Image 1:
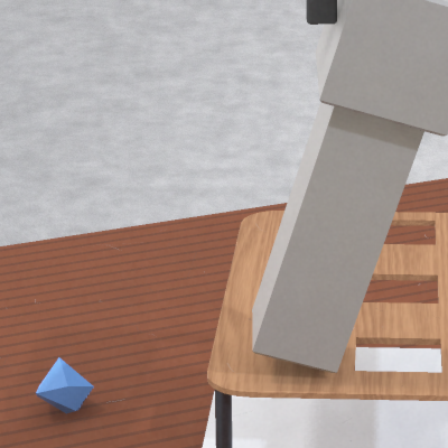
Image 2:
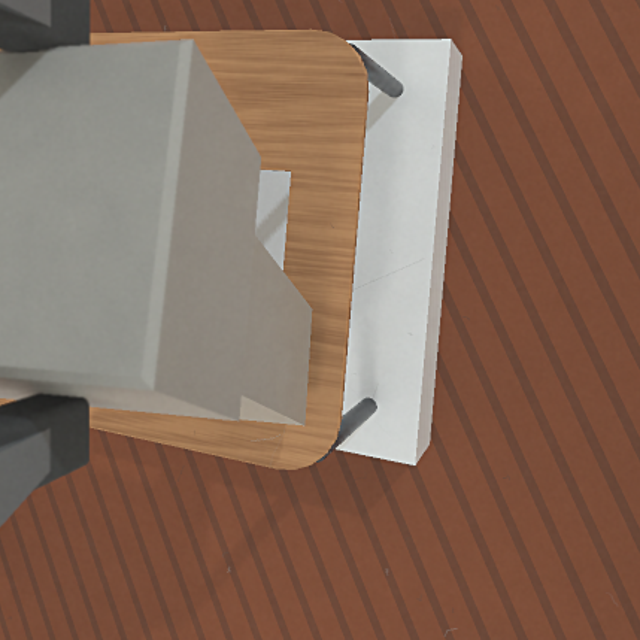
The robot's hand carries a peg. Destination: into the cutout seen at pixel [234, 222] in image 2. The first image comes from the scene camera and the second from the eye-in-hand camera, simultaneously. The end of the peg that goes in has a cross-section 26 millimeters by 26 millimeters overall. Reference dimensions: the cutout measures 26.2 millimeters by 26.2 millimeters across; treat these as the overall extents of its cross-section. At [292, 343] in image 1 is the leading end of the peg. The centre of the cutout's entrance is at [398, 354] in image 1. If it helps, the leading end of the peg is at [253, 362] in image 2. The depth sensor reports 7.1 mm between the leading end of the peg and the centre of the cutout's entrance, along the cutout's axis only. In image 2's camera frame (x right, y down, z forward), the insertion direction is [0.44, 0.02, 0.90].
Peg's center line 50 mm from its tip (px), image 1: [343, 197]
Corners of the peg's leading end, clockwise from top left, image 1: [254, 315], [329, 334], [331, 373], [255, 353]
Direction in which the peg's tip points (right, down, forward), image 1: [-0.29, 0.82, 0.50]
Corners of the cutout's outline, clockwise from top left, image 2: [189, 165], [291, 171], [282, 282], [181, 270]
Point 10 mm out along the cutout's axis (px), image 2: [218, 221]
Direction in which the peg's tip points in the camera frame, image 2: [0.32, 0.31, 0.90]
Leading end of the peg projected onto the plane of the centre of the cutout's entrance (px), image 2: [263, 358]
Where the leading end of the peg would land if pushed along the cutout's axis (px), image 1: [292, 365]
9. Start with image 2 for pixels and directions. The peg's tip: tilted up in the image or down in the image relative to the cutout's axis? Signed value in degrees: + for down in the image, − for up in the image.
+15
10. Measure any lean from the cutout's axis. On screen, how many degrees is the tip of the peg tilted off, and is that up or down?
15°, down
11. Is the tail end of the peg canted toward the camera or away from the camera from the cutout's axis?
Toward
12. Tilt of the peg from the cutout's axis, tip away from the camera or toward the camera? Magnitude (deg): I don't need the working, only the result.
Away, 10°
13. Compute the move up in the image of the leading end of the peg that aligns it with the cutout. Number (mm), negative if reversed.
+33.3
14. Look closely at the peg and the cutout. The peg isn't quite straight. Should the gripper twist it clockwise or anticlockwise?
clockwise
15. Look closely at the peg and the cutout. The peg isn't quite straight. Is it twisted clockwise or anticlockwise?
anticlockwise
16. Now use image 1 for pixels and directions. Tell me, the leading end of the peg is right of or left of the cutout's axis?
Left
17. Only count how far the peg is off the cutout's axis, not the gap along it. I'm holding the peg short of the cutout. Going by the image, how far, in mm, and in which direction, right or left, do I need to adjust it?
31.9 mm, right
